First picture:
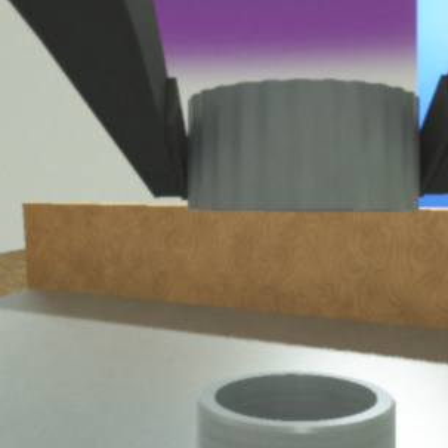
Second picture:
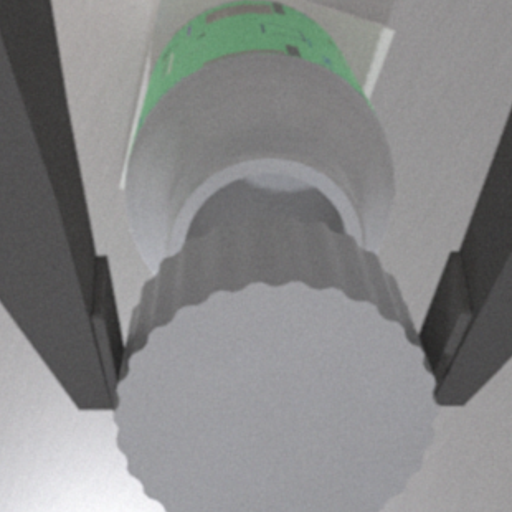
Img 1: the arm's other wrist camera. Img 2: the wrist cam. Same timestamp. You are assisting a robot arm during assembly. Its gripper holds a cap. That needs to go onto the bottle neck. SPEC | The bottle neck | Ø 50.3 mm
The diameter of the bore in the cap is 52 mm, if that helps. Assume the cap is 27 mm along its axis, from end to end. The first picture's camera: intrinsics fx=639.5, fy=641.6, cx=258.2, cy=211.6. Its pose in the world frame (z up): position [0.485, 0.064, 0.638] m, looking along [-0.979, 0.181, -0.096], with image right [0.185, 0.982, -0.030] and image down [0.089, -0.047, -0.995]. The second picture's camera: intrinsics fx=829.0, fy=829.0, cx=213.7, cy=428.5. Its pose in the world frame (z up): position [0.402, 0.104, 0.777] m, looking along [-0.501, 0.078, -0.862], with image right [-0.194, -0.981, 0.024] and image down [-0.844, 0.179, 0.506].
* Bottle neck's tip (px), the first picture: (295, 394)
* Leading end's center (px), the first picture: (301, 210)
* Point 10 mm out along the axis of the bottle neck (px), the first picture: (295, 355)
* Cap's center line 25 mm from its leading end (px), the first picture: (302, 111)
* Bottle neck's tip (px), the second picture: (265, 254)
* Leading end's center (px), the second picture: (268, 349)
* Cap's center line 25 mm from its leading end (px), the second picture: (274, 421)
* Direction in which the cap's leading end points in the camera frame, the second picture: [0.01, -0.59, 0.81]
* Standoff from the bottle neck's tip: 46.6 mm
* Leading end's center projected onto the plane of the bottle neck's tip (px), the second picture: (259, 255)
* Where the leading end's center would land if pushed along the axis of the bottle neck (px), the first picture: (302, 394)
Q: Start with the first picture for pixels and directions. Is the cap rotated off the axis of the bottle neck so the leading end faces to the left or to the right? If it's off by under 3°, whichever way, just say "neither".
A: neither
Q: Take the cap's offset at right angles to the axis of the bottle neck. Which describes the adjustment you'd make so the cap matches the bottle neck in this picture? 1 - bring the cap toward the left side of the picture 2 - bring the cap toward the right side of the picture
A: 1
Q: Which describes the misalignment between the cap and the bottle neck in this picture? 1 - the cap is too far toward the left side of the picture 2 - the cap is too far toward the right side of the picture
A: 2
